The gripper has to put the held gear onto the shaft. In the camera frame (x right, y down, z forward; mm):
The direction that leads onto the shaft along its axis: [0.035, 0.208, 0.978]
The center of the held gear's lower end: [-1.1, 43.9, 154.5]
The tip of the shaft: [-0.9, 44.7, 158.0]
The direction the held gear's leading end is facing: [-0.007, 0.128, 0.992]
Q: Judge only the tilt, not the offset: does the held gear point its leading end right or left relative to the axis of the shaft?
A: left

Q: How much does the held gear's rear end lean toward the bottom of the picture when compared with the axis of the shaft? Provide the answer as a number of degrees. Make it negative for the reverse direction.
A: 5

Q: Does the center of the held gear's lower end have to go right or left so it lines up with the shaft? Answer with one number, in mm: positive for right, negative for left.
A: 0

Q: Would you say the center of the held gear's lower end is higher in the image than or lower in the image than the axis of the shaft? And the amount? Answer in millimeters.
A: 0 mm
